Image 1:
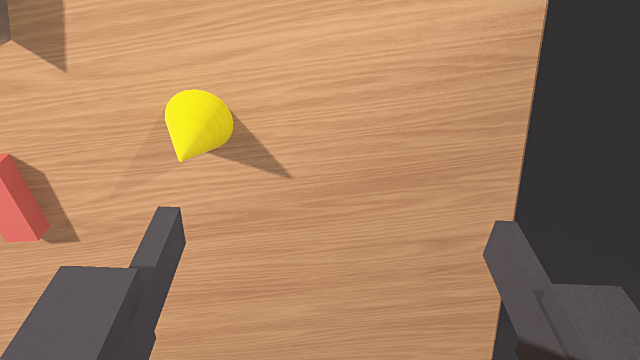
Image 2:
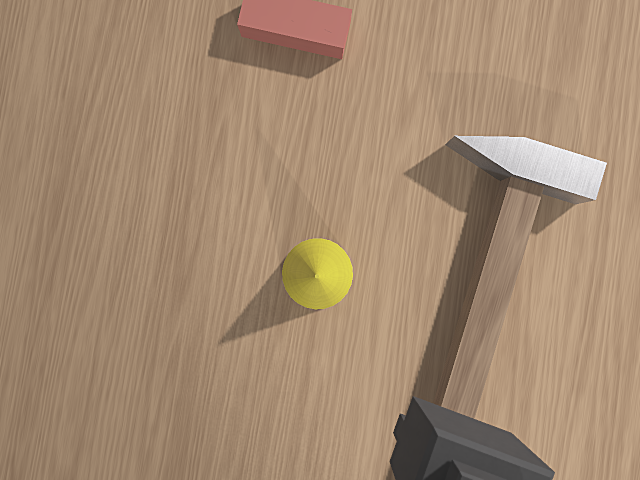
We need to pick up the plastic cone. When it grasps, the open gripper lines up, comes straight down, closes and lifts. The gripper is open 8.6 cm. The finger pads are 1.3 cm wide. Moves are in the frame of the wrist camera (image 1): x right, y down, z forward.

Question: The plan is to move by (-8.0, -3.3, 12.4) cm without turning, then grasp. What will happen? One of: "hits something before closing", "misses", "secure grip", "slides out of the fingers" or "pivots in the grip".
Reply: secure grip

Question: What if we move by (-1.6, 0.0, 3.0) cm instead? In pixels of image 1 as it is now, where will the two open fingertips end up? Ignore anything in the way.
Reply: (164, 216) and (411, 226)

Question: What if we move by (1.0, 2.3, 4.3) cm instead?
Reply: (246, 274) and (471, 282)

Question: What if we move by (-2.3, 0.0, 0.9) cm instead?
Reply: (114, 222) and (400, 233)

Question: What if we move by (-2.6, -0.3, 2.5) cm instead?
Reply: (128, 208) and (383, 219)

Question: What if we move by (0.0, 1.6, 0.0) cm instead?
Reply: (183, 283) and (488, 294)

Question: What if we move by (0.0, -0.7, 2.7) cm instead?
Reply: (208, 196) and (458, 206)

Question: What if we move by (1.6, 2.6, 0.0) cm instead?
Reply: (242, 318) and (546, 328)
